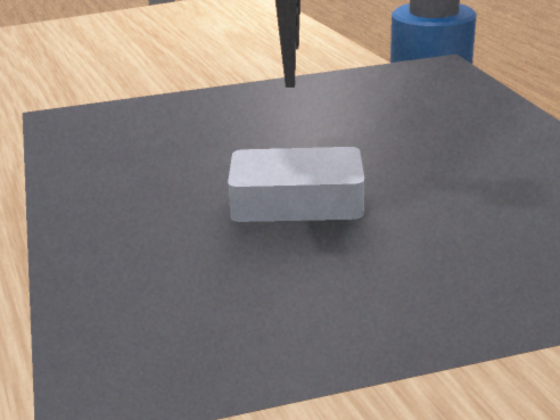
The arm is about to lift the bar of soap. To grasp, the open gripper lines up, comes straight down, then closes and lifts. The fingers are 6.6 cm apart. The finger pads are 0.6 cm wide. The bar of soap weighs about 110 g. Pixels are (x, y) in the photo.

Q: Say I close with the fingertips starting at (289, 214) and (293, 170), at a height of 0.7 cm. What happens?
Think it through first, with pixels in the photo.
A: Way in: clear.
The fingers overlap it by 1.9 cm from their tips.
Width at the pads: 5.7 cm
Once gripped, the pads press on it head-on.
Weight: about 110 g
Center of mass: (296, 183), 0.4 cm horizontally from the middle of where it's gripped
The pads can hold that.
Answer: It's held firmly, and lifts cleanly.
